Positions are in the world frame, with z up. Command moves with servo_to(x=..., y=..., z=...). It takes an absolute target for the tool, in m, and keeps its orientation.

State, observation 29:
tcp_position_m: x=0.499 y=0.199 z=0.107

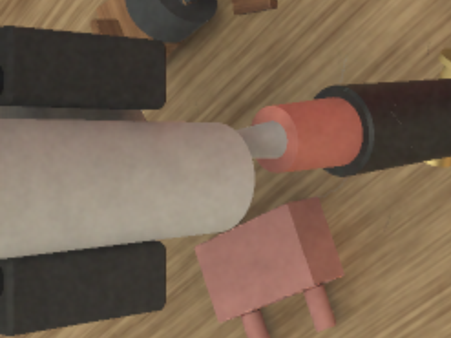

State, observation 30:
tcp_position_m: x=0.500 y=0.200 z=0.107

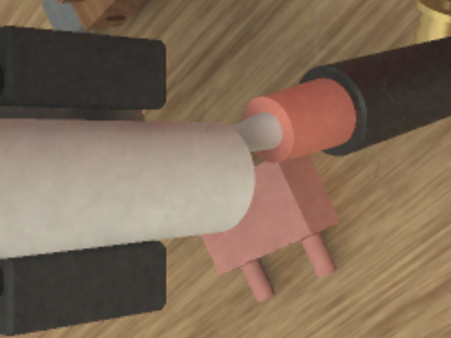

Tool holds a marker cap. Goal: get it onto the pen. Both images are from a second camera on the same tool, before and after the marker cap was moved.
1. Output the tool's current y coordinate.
0.200

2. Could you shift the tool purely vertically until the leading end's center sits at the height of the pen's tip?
servo_to(x=0.500, y=0.200, z=0.105)

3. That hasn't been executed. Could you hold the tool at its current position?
servo_to(x=0.500, y=0.200, z=0.107)

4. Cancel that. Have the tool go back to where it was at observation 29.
servo_to(x=0.499, y=0.199, z=0.107)
